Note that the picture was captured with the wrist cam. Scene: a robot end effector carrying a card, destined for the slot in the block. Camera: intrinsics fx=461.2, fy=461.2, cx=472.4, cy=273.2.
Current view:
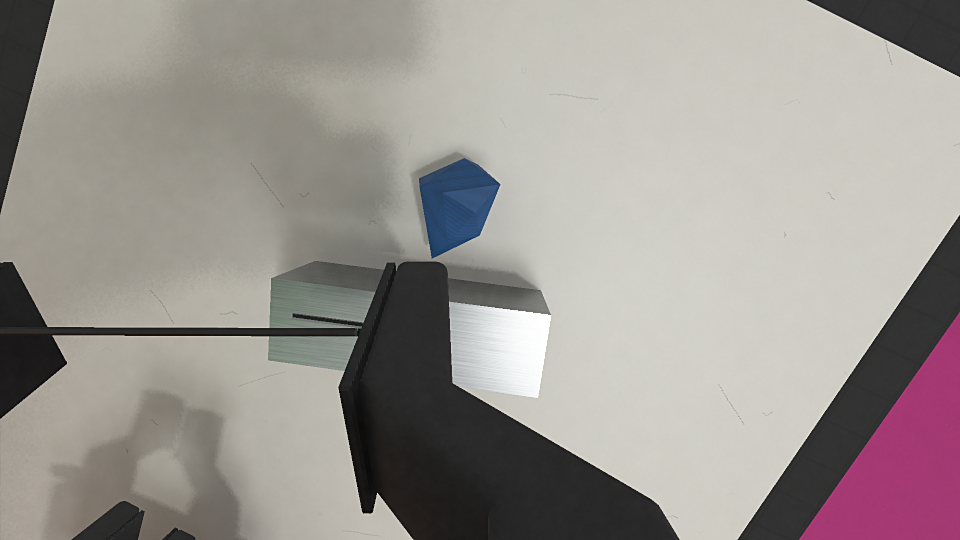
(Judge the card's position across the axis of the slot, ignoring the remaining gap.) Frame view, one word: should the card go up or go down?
down

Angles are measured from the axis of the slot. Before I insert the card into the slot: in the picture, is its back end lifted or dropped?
Lifted

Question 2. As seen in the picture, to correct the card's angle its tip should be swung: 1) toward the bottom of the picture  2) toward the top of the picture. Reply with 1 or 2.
2

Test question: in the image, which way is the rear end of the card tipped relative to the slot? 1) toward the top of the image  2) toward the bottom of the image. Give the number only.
1

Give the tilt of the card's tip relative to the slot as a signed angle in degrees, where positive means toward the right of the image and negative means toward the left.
-2.2°

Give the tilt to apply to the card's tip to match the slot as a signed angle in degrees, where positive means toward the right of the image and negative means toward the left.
+2.2°

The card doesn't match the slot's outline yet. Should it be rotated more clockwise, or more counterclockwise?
It should be rotated more clockwise.

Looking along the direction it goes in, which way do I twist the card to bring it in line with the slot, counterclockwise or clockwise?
Twist it 7.4° clockwise.

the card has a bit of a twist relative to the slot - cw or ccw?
ccw
